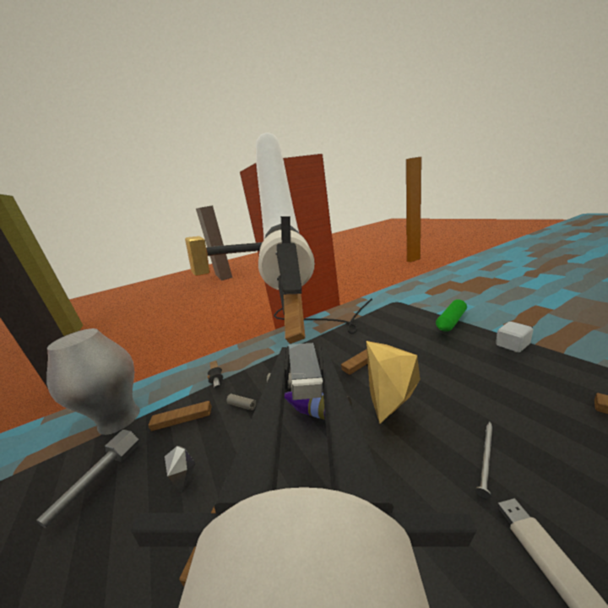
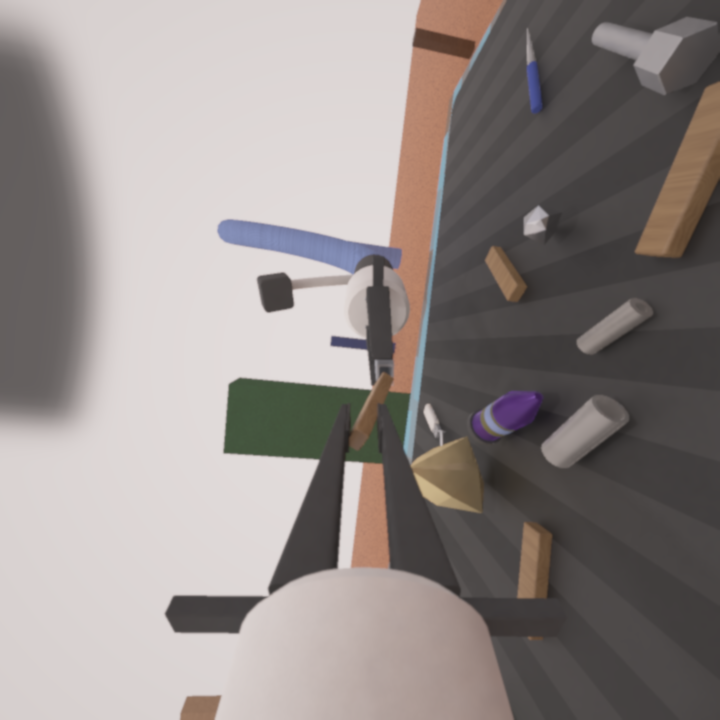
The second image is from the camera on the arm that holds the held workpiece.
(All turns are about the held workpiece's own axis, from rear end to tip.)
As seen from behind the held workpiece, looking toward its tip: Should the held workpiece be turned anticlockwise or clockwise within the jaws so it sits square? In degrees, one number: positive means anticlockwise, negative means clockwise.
27
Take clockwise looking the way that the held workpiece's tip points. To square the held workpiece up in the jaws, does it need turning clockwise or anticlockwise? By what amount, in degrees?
anticlockwise, 27 degrees
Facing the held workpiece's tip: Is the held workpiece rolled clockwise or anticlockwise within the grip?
anticlockwise
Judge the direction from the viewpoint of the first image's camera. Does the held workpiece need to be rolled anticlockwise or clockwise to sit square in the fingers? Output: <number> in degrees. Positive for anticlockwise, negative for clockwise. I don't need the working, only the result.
-27
